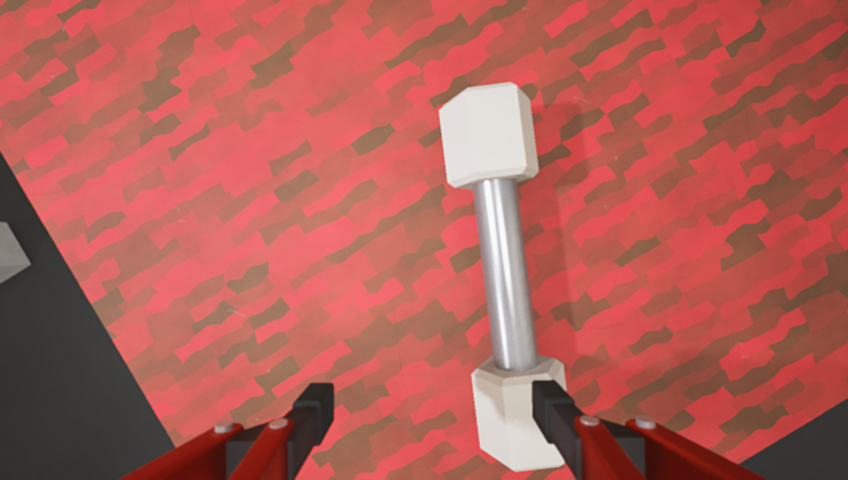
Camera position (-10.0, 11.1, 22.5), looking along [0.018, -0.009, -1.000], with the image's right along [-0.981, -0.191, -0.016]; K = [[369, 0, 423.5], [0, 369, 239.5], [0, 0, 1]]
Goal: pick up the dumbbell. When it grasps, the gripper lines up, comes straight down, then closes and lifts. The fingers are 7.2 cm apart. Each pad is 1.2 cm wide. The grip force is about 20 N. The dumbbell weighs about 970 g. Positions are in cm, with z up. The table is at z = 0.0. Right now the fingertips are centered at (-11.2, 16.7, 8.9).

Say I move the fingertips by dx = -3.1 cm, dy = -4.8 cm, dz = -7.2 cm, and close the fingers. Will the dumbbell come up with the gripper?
Yes.

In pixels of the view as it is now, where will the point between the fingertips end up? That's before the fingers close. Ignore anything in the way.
(502, 272)

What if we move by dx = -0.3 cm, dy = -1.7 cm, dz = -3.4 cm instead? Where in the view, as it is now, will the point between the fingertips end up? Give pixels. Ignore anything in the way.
(444, 335)

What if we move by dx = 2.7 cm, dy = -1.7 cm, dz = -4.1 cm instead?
(383, 318)
